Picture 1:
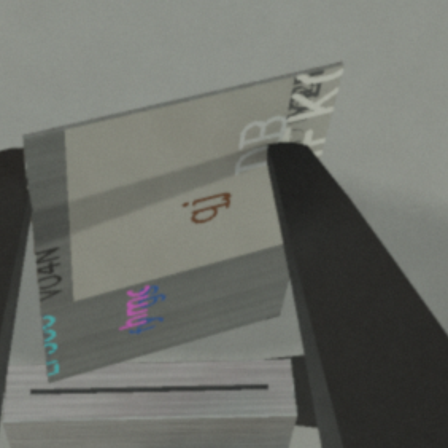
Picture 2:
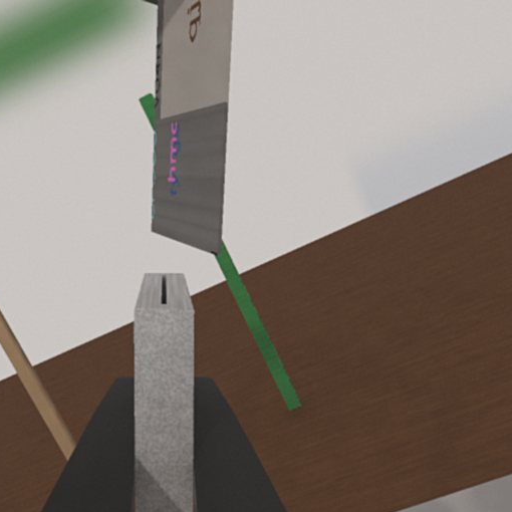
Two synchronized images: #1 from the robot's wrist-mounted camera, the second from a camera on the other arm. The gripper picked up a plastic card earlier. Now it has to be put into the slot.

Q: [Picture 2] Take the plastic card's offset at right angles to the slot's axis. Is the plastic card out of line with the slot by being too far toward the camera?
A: Yes

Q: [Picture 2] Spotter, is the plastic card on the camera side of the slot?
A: Yes

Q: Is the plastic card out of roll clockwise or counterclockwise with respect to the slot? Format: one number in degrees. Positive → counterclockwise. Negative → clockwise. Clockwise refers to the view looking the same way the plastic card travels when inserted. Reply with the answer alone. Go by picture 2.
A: +17

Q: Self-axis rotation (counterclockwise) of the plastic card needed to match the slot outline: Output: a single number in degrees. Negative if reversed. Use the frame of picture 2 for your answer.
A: -17

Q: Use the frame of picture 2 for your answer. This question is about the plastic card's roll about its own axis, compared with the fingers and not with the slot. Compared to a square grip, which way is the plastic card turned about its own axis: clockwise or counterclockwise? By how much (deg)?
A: Counterclockwise, 17°

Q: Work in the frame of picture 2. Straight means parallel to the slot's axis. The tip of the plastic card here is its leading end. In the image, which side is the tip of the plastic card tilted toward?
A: Left

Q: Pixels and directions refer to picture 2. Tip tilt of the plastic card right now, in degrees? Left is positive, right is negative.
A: +2°

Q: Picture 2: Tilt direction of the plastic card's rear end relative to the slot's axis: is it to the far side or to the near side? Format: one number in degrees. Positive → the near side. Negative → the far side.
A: +2
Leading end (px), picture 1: x=167, y=347
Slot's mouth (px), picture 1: x=149, y=389
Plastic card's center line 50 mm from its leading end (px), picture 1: x=178, y=222
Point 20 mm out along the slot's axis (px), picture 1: x=147, y=352
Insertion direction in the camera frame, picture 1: [0.01, 0.68, 0.73]
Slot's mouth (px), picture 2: x=164, y=287
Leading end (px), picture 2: x=180, y=242
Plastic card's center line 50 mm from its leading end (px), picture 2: x=188, y=39
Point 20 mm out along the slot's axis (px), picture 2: x=164, y=212
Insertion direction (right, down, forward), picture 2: [0.00, 0.99, 0.14]
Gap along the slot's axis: 12.4 mm
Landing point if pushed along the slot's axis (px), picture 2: x=180, y=289
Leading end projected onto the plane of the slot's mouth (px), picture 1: x=167, y=370
